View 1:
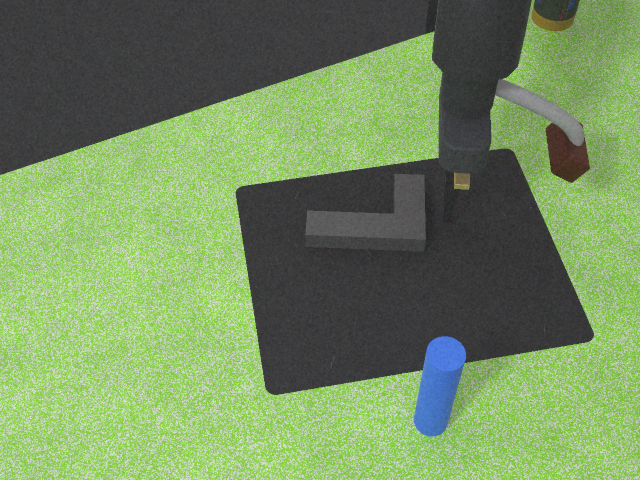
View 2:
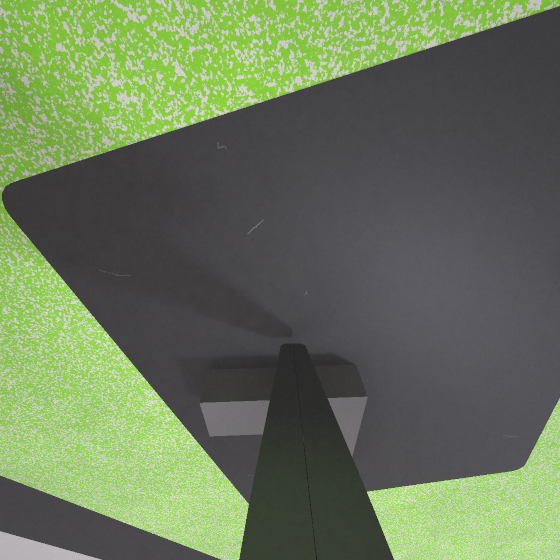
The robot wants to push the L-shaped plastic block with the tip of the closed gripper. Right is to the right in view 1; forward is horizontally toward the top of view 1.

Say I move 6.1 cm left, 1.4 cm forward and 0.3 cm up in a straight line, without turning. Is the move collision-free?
No.
